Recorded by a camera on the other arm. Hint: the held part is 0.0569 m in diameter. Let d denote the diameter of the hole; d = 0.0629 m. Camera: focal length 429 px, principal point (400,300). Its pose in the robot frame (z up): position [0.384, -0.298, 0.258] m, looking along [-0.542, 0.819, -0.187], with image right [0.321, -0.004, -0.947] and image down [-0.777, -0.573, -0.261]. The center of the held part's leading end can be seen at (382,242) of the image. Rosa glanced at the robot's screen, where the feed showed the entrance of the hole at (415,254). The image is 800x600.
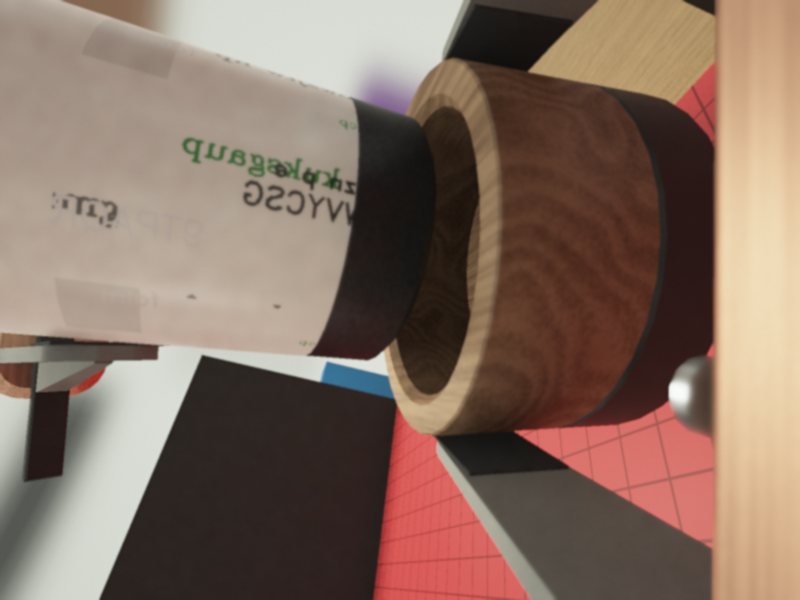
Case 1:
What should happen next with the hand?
Swing the held part's rear end 7° toward the bottom of the picture and 7° away from the viewer, pivoting on its leading end. Shift the held part 2.3 mm toward the bottom of the picture and 7.6 mm toward the viewer. Then push it straight in.

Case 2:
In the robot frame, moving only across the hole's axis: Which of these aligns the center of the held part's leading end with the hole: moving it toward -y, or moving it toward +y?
-y

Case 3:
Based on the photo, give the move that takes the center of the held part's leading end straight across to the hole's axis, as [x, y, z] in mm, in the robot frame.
[1.8, -7.6, -1.2]

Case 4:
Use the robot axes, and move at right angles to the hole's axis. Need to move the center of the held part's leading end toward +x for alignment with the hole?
Yes

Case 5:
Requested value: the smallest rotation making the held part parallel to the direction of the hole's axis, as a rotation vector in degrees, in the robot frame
[-3, -9, -2]

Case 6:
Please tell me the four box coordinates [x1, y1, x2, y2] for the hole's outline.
[384, 104, 474, 394]

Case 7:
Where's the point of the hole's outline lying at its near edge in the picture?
(473,260)

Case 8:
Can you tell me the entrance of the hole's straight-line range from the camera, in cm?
9.8 cm

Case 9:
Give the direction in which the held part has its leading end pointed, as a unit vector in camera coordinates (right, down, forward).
[0.91, 0.13, 0.39]

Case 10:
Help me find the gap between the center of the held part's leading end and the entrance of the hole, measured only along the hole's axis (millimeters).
6.1

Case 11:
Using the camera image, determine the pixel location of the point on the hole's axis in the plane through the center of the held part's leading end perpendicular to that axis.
(389,253)

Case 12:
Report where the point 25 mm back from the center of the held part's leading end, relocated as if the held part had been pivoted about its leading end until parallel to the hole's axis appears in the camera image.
(274,235)

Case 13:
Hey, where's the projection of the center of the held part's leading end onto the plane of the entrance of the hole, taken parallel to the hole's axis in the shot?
(407,244)

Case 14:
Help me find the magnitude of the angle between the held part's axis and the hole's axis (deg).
10
